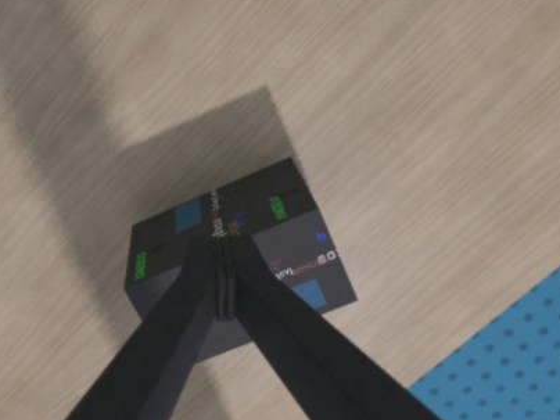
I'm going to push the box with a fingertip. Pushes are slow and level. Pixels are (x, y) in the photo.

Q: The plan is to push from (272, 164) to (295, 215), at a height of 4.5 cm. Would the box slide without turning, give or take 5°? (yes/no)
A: no
